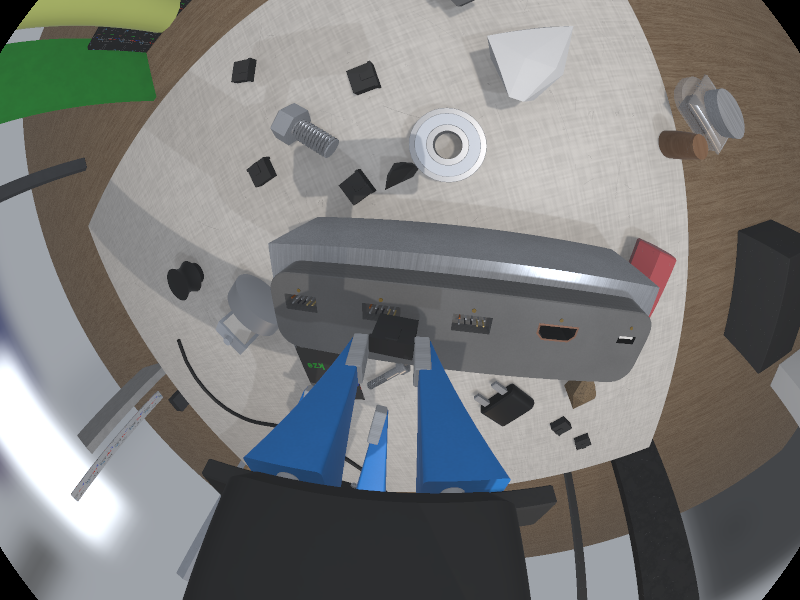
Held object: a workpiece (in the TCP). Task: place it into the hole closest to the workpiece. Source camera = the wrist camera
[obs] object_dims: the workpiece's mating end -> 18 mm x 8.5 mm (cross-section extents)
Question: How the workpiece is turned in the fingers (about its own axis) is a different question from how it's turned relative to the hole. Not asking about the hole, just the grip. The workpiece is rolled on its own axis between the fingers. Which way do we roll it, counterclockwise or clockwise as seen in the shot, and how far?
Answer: Counterclockwise, 3°

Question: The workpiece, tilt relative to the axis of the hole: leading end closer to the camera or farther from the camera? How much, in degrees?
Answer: Closer, 6°

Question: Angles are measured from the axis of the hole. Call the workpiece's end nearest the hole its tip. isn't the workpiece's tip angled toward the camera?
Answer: yes

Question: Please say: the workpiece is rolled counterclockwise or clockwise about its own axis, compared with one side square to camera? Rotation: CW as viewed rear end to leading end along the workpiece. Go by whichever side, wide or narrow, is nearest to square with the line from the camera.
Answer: Counterclockwise
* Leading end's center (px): [398, 323]
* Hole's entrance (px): [380, 313]
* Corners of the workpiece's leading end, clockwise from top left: [380, 312], [418, 319], [416, 333], [380, 326]
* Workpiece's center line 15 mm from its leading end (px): [391, 344]
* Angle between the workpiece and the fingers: 11°
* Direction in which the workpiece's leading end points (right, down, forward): [0.20, -0.56, 0.81]
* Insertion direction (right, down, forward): [0.18, -0.46, 0.87]
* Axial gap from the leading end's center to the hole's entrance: 0.33 cm
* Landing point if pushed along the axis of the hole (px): [400, 319]
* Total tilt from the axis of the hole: 6°
